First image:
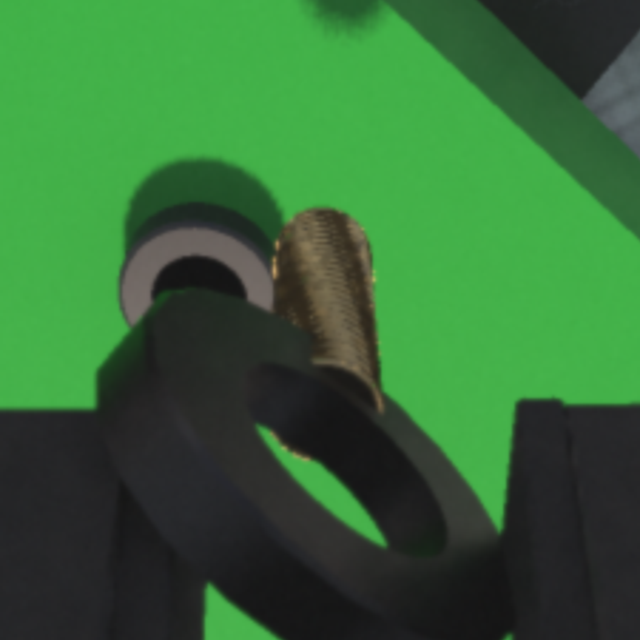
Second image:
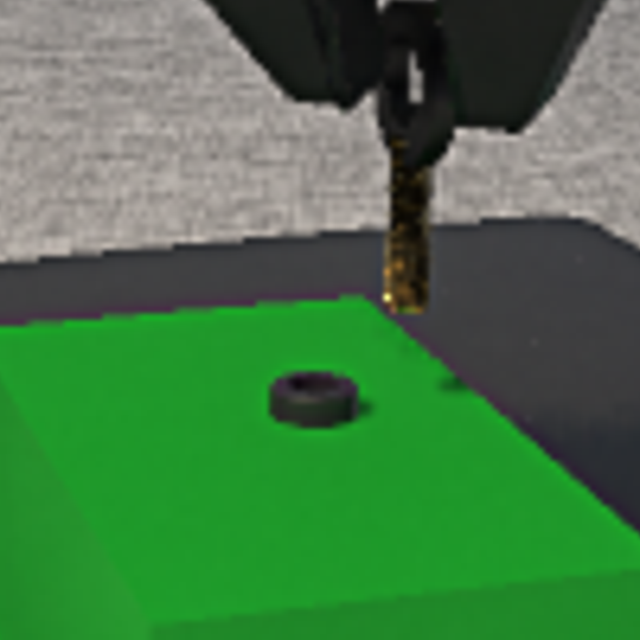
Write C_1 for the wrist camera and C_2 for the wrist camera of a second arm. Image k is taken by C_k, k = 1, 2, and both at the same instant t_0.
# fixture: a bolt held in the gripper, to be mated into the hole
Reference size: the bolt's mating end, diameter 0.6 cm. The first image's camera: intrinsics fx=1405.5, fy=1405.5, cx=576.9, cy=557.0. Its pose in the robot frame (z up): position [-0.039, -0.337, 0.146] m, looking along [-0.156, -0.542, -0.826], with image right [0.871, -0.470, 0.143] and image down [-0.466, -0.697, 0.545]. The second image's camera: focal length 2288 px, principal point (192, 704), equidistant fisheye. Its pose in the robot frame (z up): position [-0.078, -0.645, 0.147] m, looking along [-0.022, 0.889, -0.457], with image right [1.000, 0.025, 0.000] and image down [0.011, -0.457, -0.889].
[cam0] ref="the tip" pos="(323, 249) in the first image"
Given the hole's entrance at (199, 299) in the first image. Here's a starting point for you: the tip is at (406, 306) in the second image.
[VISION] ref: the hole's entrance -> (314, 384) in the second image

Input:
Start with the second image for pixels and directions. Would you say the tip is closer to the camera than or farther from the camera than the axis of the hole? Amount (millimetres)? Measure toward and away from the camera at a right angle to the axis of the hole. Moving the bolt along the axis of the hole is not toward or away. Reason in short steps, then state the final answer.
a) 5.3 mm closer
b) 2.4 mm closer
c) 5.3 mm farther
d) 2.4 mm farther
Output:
The second image: tip at (406, 306), hole at (314, 384)
The first image: tip at (323, 249), hole at (199, 299)
Let g be the gap along the axis, d the offset away from the second image's camera, and s the offset to the right in the second image
s ≈ 11.5 mm
In the second image it looks 10.2 mm out along the axis: 0.94 g + 0.33 d - 0.01 s = 10.2
In the first image it looks -4.8 mm out along the axis: 0.4 g - 0.66 d - 0.63 s = -4.8
Solving: g = 10.1 mm, d = 2.4 mm
So: d
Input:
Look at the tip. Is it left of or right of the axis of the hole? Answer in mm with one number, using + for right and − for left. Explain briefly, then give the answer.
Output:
Tip at (406, 306), hole at (314, 384)
Gap along the axis ≈ 10.1 mm
Pushed straight in, it lands at (403, 381)
Its miss has a component of 89.2 px right
Scale that way ≈ 7.75 px/mm
Offset = 89.2 / 7.75 = 11.5 mm
So: 11.5
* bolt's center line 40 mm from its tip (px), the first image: (324, 617)
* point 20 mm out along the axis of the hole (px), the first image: (173, 433)
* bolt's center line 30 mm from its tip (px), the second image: (415, 77)
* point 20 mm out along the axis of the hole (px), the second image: (317, 234)
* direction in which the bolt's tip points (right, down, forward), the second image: [-0.01, 0.89, 0.46]
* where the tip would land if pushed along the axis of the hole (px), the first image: (324, 196)
